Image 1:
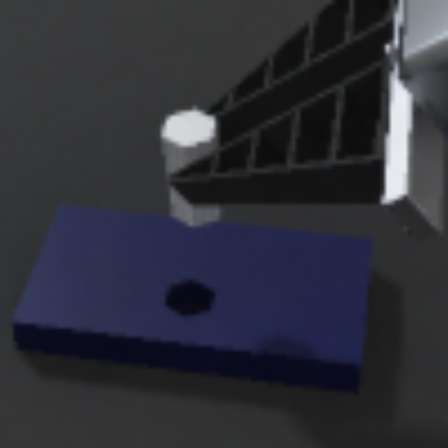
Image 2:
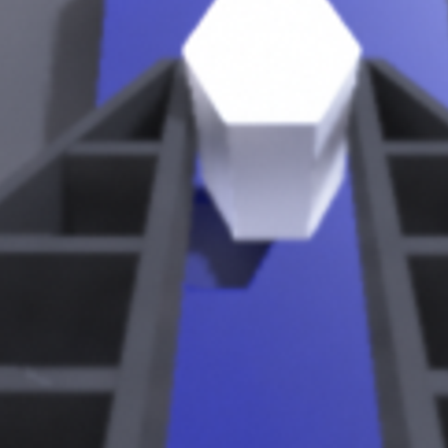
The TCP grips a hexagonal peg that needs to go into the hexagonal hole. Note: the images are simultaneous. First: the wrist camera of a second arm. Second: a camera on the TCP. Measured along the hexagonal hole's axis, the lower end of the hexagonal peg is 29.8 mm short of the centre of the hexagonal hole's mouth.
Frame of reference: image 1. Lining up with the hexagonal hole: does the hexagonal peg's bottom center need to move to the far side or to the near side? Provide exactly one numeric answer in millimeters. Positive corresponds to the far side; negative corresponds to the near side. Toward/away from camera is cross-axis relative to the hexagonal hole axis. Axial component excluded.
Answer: -4.6
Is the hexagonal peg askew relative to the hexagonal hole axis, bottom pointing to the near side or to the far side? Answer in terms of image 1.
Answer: far side
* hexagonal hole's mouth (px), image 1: [190, 297]
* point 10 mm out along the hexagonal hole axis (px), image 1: [189, 272]
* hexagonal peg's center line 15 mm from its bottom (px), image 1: [193, 168]
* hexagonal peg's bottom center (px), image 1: [198, 208]
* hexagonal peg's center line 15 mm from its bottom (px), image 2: [271, 120]
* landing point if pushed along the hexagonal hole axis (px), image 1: [199, 286]
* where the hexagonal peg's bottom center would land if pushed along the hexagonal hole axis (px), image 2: [255, 250]
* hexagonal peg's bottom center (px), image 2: [272, 179]
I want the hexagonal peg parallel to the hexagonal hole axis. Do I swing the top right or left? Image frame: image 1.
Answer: right
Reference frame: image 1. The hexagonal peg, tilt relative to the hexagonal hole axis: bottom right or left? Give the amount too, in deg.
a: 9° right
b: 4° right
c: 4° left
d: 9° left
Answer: b
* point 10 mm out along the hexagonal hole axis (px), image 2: [220, 214]
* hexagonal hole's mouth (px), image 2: [217, 235]
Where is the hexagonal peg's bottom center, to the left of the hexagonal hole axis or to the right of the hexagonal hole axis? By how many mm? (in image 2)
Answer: 5.0 mm right
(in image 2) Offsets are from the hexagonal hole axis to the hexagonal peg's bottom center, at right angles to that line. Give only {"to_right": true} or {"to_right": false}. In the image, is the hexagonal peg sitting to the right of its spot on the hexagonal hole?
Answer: {"to_right": true}
